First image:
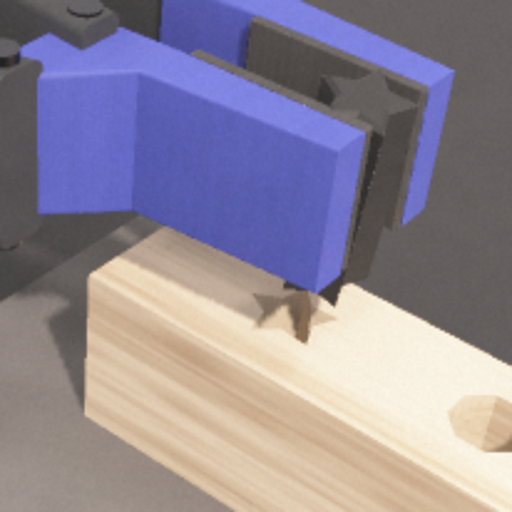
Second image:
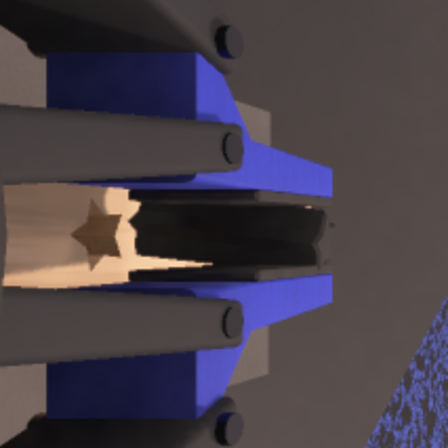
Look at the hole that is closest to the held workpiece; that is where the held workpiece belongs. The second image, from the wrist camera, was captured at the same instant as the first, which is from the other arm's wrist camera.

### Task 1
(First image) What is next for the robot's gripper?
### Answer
Swing the held workpiece's tail end 3 deg left and 10 deg to the far side, pivoting on its tip. Shift the held workpiece 3.1 mm left and 1.2 mm to the near side. Then slide it straight in.
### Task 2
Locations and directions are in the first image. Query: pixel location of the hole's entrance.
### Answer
(290, 314)
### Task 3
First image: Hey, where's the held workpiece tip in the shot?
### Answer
(320, 276)
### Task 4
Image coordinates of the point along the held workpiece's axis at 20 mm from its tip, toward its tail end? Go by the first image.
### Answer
(347, 168)
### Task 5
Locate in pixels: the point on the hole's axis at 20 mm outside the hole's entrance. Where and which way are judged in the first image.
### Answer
(309, 193)
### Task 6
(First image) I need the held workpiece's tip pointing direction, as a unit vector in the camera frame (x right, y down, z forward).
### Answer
[-0.07, 0.58, 0.81]
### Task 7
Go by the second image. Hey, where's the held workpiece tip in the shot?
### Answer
(143, 220)
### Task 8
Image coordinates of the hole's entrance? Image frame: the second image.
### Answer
(99, 235)
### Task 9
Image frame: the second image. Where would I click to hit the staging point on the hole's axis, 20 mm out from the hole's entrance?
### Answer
(212, 235)
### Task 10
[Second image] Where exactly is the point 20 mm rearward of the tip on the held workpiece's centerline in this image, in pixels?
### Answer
(260, 235)
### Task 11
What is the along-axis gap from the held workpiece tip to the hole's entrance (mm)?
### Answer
6.4
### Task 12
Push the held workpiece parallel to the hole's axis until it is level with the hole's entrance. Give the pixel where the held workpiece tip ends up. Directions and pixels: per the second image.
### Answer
(108, 220)
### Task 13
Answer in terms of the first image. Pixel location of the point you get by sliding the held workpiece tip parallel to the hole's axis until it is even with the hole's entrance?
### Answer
(313, 312)
